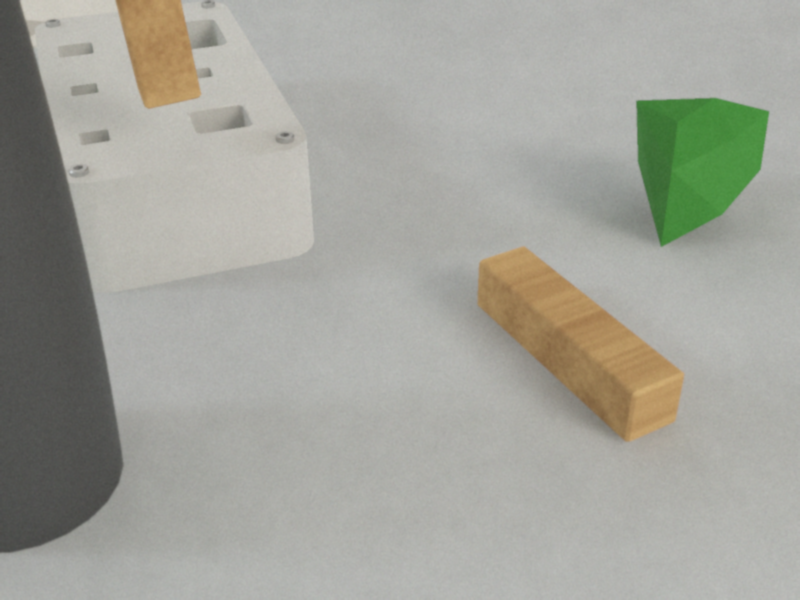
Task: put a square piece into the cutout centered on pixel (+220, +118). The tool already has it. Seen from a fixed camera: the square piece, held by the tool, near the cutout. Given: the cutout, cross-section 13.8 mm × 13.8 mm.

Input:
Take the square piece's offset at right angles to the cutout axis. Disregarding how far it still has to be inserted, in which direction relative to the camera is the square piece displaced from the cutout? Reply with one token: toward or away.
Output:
toward

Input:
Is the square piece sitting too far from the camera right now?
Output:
No

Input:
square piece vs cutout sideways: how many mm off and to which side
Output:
10.8 mm, left

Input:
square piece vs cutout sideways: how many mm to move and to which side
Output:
10.8 mm, right

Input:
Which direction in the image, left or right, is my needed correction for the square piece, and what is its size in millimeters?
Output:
Right, 10.8 mm

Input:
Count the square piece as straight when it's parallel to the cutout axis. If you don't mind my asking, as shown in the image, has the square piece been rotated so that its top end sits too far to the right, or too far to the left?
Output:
Its top end sits 4° too far to the left.
